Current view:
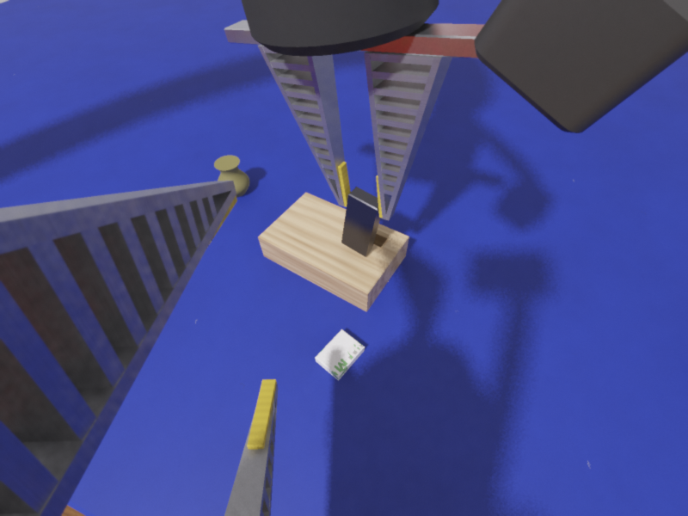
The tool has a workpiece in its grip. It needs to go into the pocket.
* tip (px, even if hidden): [356, 246]
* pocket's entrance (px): [371, 235]
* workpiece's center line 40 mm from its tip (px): [365, 202]
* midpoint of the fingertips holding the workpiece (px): [365, 209]
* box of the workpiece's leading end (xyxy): [342, 236, 370, 256]
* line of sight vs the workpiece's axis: 38°
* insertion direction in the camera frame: [0.02, 0.63, 0.78]
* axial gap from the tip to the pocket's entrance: 2.4 mm
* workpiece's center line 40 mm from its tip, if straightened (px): [356, 198]
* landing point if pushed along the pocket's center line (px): [356, 248]
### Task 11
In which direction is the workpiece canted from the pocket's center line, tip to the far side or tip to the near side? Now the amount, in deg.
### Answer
far side, 4°
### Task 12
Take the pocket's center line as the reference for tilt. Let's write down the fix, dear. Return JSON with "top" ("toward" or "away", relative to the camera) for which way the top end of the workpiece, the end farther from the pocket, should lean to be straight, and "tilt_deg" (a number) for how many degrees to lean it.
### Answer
{"top": "away", "tilt_deg": 4}
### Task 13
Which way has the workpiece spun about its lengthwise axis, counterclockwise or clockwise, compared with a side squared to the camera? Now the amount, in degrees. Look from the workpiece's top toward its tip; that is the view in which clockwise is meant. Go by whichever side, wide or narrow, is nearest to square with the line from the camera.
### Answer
clockwise, 23°
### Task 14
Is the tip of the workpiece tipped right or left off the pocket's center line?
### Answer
left
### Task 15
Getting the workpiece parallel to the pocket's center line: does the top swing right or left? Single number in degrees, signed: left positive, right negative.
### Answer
+7
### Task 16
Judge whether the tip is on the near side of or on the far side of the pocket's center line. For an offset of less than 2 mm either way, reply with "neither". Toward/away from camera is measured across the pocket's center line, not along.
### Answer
near side
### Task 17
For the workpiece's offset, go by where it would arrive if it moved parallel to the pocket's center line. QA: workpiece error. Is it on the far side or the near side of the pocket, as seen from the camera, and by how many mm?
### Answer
Near side, 12.2 mm
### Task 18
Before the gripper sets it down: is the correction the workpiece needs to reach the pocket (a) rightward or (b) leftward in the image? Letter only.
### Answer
a
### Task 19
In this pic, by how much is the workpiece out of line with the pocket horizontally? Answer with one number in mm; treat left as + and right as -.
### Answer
+9.6 mm
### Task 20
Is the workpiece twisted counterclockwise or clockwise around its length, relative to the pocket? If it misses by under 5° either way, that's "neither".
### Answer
neither
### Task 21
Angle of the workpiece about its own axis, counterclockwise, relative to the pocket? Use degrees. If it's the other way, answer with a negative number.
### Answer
0
